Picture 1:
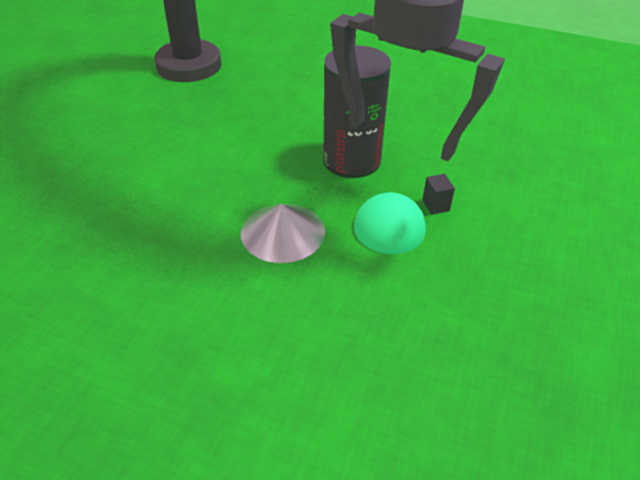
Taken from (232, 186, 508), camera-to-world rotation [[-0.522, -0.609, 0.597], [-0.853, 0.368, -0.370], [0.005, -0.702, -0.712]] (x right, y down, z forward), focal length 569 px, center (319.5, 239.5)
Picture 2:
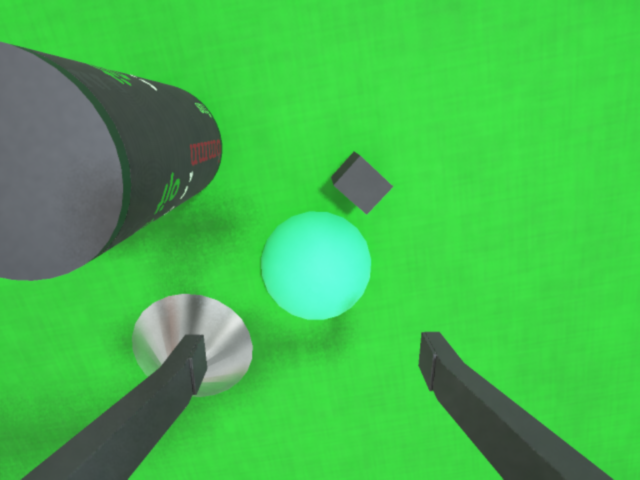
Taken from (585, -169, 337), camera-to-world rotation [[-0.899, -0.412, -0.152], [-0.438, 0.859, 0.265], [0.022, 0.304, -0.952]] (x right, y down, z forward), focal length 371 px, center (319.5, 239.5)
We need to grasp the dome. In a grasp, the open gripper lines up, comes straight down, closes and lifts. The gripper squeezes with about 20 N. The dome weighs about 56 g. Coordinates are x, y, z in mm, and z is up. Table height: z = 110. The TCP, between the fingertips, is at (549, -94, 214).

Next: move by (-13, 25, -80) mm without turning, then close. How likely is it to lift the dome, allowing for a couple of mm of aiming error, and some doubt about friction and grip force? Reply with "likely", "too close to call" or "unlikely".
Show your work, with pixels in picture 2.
Open fingertips: (247, 312) and (380, 311)
Their height above the table: 24 mm
Way in: clear.
The fingers overlap it by 9 mm from their tips.
They meet a corner or a slope.
That's too steep for friction to hold.
Answer: unlikely
